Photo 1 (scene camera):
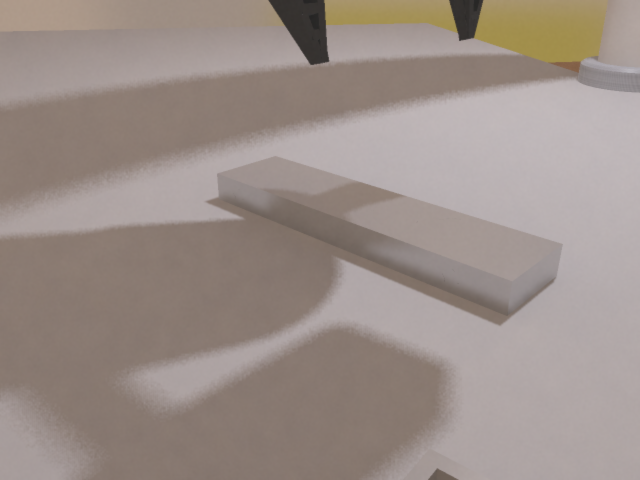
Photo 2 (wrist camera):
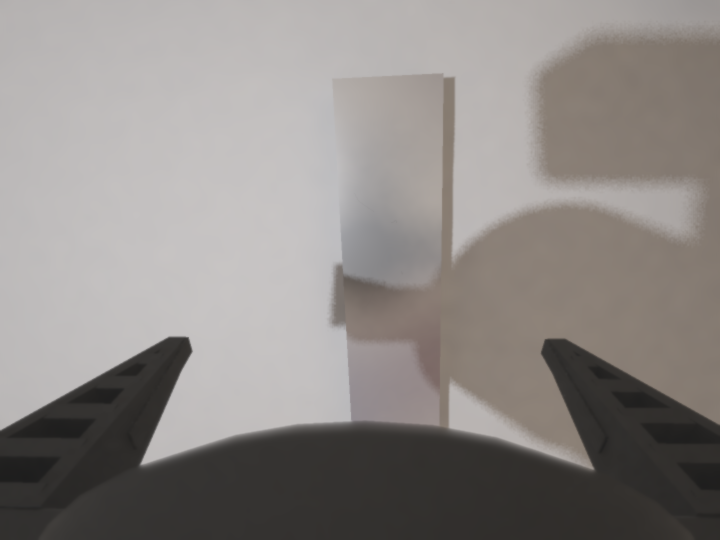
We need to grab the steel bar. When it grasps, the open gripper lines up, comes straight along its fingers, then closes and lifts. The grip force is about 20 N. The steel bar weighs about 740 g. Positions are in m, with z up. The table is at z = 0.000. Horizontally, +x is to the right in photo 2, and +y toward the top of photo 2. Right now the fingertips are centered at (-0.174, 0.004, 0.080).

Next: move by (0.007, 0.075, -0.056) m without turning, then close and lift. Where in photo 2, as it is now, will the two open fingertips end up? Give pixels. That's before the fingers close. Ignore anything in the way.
(258, 71) and (517, 70)

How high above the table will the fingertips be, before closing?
0.025 m

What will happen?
The fingers miss it, and close on air.

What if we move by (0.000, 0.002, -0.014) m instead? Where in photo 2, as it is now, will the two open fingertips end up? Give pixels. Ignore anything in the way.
(211, 316) and (521, 317)

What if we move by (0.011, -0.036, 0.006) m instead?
(237, 478) and (576, 481)

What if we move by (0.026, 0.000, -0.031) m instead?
(310, 302) and (580, 303)

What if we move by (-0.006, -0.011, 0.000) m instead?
(174, 384) and (514, 386)
